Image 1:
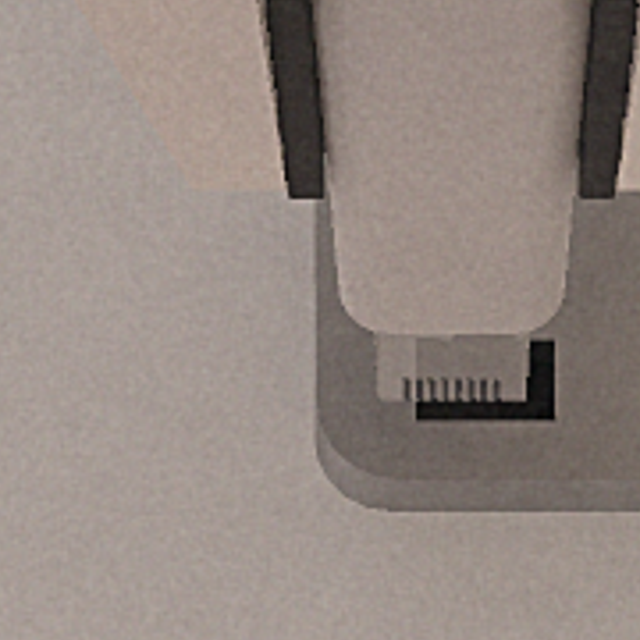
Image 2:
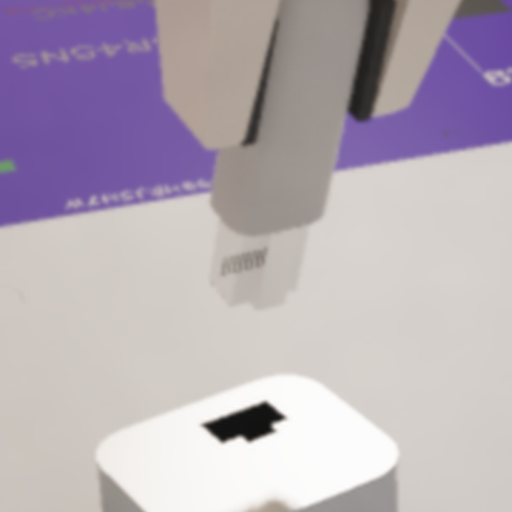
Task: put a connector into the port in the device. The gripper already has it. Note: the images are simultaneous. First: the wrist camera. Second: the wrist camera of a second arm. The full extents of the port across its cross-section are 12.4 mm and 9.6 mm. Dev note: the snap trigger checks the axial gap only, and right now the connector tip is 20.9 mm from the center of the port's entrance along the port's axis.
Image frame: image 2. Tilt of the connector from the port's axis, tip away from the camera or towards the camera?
away

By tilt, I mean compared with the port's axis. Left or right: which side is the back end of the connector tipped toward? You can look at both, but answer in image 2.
Right

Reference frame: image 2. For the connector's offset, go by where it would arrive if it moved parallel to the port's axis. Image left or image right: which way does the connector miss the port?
Image right

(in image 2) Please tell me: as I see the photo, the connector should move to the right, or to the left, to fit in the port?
To the left

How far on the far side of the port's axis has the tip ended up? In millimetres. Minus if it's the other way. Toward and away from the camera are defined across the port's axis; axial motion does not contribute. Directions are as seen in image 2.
4.9

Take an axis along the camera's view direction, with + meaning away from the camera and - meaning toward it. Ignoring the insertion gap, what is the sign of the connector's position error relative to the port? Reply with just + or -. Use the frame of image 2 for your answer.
+
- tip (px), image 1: (451, 364)
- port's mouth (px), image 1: (485, 379)
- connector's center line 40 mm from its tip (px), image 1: (451, 67)
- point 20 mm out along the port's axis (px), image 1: (506, 328)
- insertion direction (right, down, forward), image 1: [-0.07, 0.09, 0.99]
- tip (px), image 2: (252, 286)
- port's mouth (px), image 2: (244, 421)
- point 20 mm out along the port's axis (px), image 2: (237, 308)
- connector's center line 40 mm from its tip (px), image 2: (293, 68)
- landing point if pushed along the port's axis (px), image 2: (259, 403)
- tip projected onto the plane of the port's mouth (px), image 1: (435, 414)

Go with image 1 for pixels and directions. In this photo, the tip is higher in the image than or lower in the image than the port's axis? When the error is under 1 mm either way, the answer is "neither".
lower

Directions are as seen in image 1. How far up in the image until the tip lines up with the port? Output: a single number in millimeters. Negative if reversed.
3.2
